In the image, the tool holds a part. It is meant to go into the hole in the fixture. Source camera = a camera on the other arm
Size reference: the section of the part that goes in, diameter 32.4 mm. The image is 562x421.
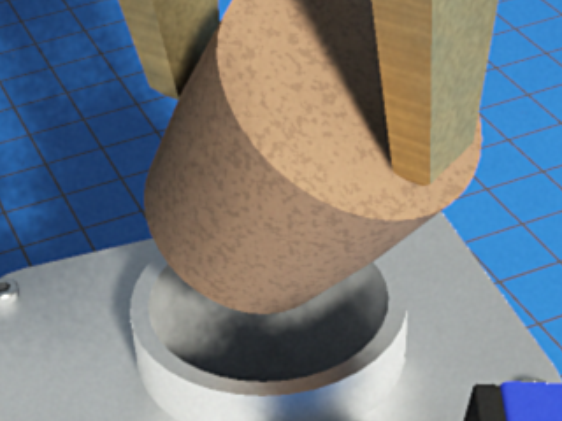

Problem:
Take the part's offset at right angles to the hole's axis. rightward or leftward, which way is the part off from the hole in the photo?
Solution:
leftward

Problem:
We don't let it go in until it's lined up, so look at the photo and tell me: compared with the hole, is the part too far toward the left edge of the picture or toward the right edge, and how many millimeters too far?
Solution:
Toward the left edge, 2.8 mm

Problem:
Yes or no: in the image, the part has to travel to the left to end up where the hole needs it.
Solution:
No

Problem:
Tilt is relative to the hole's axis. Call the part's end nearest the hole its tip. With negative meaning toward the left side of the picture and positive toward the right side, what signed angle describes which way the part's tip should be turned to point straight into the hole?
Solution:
+27°

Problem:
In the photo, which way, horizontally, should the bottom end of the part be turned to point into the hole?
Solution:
Right

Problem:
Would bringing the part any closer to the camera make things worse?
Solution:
No

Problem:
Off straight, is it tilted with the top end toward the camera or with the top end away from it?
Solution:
Top toward
